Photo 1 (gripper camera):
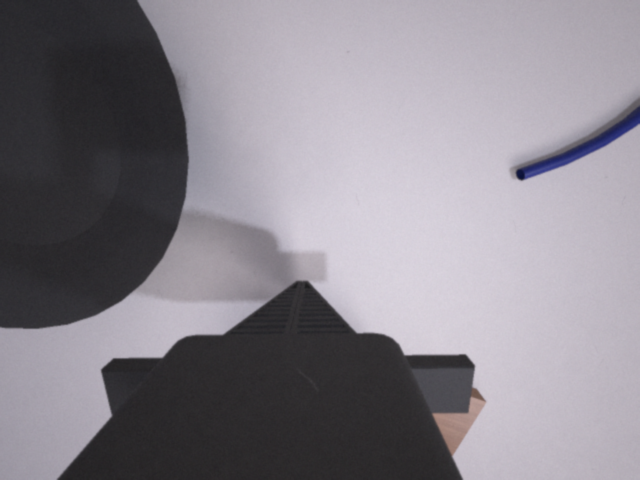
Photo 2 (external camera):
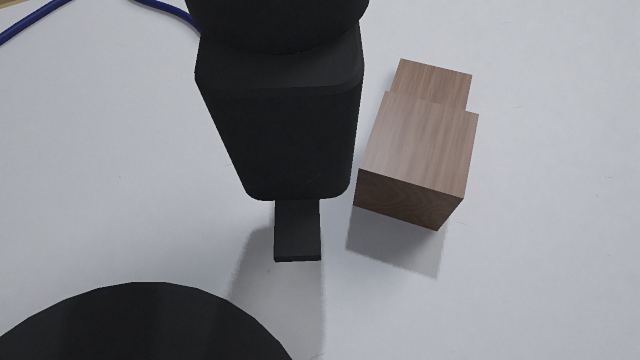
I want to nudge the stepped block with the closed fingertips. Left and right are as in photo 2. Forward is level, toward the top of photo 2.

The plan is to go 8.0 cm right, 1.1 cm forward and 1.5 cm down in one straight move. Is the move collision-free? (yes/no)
no
